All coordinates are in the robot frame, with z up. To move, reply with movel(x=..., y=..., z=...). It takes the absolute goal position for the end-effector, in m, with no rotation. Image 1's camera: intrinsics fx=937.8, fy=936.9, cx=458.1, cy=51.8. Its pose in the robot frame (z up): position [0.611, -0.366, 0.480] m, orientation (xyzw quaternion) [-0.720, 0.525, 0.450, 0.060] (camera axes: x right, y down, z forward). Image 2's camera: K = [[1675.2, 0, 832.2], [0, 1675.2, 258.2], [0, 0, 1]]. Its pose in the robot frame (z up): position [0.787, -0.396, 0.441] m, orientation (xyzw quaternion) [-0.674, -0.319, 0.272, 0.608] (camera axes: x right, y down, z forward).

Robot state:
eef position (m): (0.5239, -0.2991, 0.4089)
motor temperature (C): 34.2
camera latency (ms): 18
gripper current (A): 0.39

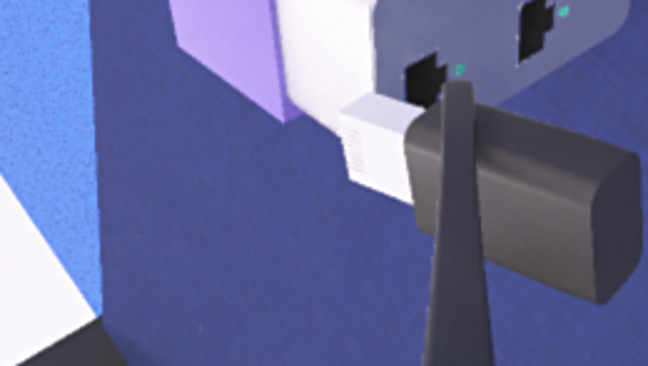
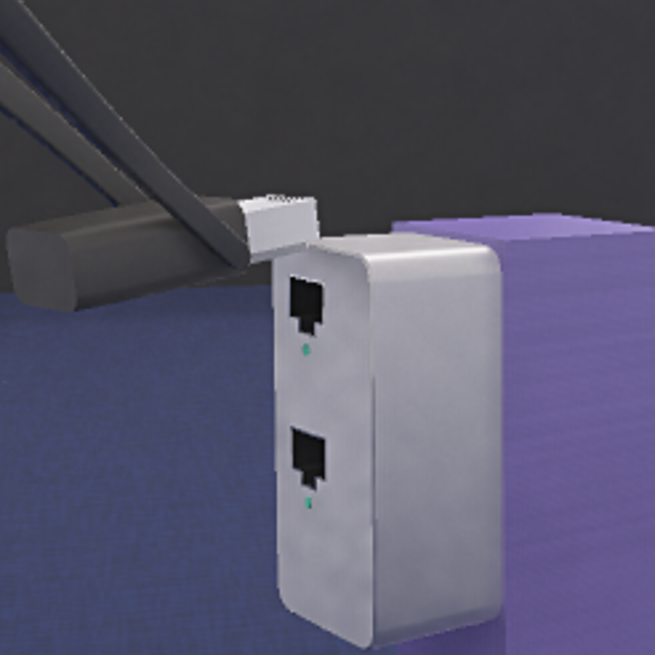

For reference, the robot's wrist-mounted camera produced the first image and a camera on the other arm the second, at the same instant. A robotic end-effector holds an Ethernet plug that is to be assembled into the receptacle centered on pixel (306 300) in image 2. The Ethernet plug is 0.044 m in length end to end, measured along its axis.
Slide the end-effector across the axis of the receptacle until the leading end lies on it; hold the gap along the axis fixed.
movel(x=0.5242, y=-0.2991, z=0.3948)
